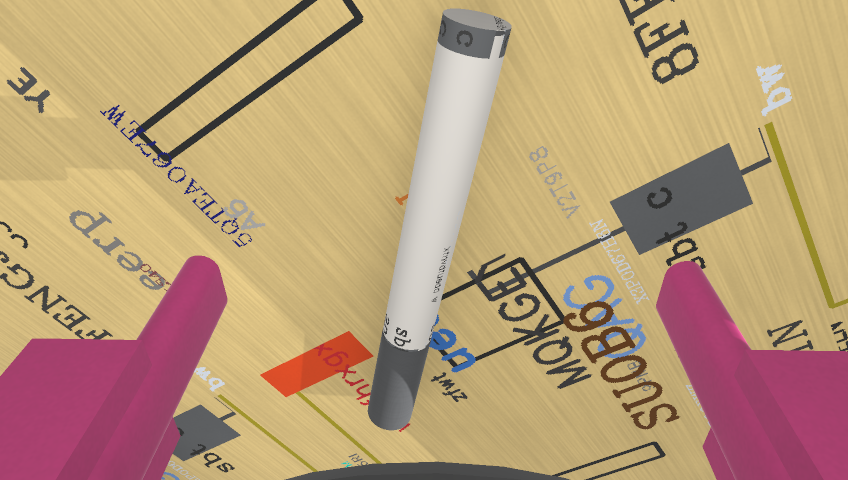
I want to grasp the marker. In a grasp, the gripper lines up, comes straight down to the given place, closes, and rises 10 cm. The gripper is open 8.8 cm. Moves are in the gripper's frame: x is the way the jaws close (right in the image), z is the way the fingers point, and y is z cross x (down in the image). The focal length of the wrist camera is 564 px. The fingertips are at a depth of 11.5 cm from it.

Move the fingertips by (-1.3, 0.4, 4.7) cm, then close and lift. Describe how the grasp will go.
It's held firmly, and lifts cleanly.
